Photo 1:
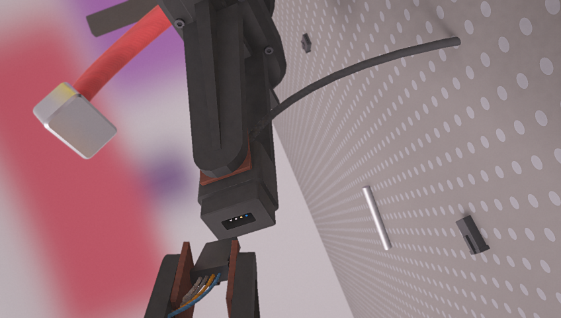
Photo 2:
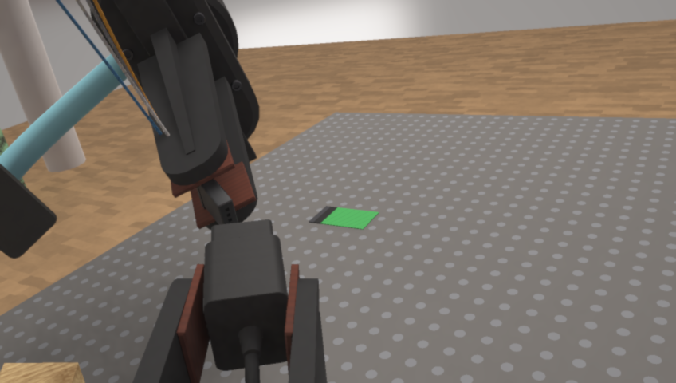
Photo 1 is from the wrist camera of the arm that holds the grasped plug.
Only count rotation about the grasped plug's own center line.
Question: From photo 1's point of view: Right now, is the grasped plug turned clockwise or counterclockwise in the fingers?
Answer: Counterclockwise
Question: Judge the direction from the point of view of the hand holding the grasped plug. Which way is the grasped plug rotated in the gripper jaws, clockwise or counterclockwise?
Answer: Counterclockwise
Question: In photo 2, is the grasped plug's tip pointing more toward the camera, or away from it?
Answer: Toward
